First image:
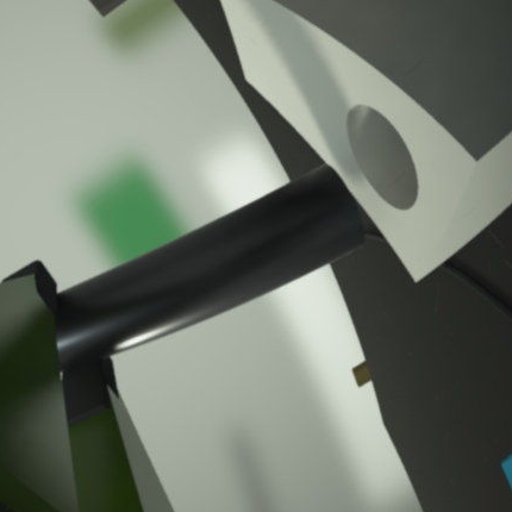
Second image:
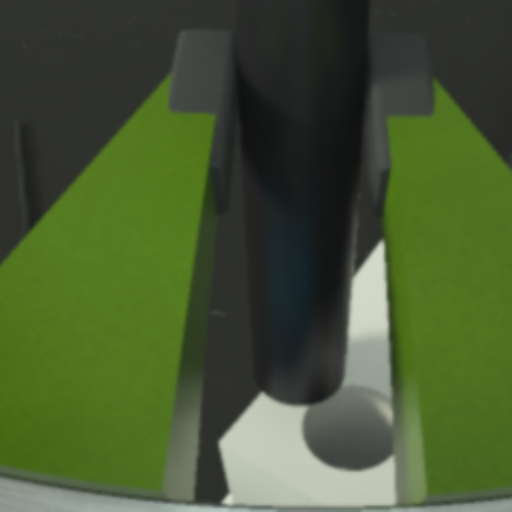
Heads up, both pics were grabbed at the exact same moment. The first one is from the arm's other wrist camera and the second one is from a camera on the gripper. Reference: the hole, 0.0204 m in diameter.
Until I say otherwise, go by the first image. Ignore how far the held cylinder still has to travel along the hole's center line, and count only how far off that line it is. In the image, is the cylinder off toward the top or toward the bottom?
Bottom
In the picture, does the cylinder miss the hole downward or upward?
It misses downward in the picture.
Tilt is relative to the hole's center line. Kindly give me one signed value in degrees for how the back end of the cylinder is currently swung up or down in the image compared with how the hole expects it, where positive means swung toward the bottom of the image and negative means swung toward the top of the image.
-3°
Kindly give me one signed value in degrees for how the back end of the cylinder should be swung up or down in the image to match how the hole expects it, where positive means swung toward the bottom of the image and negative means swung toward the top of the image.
+3°
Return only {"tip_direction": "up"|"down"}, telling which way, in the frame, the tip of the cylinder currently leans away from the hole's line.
{"tip_direction": "down"}
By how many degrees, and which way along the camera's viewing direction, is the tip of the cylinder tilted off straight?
6° toward the camera
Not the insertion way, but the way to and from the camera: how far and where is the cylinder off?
15 mm too far from the camera
